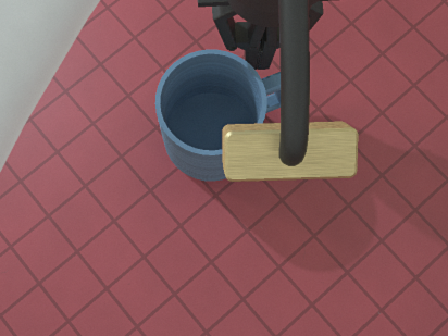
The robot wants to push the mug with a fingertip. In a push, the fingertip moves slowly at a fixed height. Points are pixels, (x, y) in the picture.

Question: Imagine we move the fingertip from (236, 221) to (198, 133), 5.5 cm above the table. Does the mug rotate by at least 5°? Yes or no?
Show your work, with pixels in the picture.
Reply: In the picture, it goes mostly up.
The center of mass is at (217, 119). Projected to the push's height, it's at (218, 111).
The push's line passes left of the center of mass.
Pushing up, left of the center of mass, turns it clockwise.
Answer: Yes
